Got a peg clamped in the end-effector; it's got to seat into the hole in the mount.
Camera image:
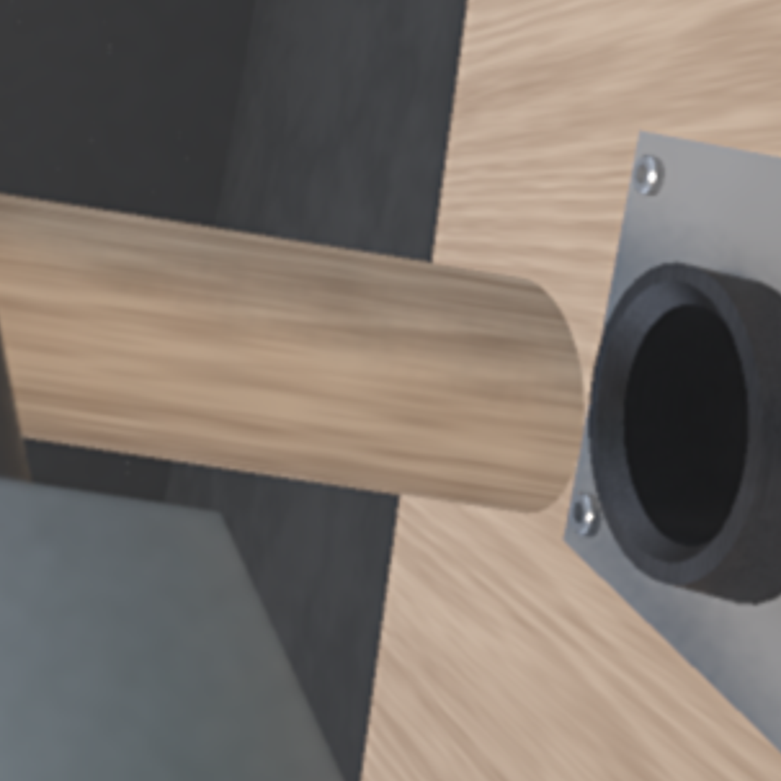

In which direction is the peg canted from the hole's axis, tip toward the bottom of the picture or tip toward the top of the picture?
up
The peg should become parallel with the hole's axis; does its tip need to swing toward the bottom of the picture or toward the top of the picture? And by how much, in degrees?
5.2° down
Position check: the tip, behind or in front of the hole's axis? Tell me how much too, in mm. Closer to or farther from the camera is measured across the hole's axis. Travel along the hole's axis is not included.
1 mm behind
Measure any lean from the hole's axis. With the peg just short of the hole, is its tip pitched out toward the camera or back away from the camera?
Back away from the camera
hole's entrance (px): (665, 415)
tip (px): (517, 391)
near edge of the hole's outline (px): (735, 433)
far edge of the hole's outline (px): (606, 401)
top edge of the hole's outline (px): (673, 299)
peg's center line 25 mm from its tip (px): (293, 356)
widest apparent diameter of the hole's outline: 241 px
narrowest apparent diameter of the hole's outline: 130 px
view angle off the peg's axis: 60.1°
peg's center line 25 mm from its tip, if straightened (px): (287, 332)
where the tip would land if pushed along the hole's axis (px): (659, 427)
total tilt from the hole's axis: 8.3°
